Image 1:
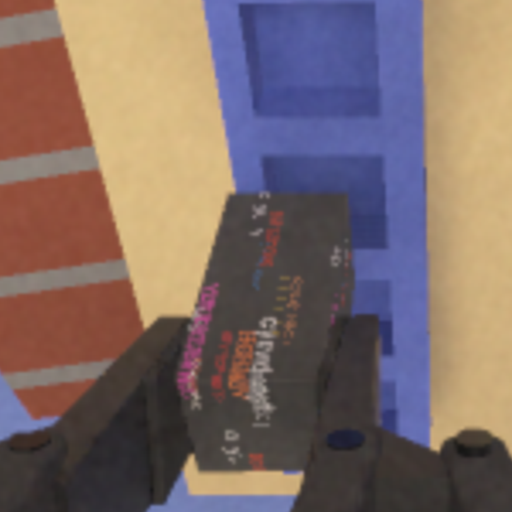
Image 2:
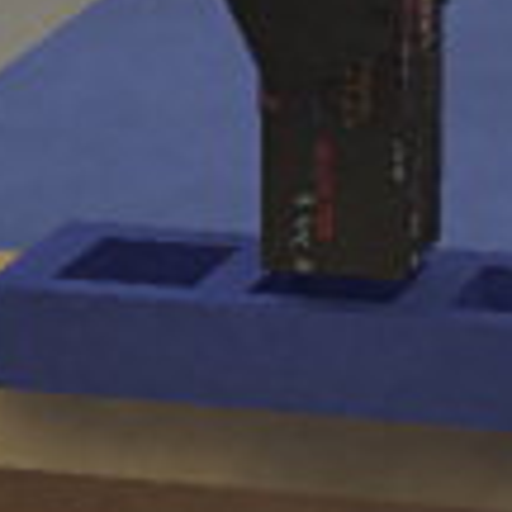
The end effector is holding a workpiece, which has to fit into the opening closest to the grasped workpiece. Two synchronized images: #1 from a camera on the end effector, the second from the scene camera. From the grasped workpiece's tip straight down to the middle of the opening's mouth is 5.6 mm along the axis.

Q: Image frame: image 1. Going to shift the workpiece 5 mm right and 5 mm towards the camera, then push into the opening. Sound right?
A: Yes. It's already straight, so go ahead.

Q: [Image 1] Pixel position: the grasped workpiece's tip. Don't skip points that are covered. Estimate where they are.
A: (294, 236)

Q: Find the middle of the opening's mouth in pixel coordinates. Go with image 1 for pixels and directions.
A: (326, 203)

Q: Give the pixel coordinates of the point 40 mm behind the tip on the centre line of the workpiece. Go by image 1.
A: (264, 392)

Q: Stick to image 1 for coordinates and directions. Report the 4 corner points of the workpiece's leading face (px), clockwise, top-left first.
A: (231, 193), (345, 192), (352, 276), (246, 277)

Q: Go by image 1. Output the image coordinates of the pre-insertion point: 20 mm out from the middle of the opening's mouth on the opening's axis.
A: (316, 271)

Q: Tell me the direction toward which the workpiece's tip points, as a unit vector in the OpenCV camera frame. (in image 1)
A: [-0.01, -0.60, 0.80]

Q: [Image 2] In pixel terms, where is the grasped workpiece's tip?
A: (352, 255)

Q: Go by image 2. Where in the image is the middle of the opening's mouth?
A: (340, 276)

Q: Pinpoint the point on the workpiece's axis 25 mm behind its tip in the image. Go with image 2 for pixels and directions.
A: (352, 101)

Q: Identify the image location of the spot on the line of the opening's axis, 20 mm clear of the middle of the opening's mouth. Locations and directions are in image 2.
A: (340, 155)

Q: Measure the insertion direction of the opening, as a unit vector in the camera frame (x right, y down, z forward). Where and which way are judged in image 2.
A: [-0.02, 0.99, 0.17]

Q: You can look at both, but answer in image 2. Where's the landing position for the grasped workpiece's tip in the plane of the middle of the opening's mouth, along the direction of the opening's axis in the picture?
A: (352, 289)

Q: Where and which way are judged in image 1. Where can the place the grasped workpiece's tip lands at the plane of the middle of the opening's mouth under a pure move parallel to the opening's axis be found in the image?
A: (297, 218)

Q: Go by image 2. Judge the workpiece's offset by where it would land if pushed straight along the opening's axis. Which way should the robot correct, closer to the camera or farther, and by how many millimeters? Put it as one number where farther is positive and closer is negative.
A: +7 mm
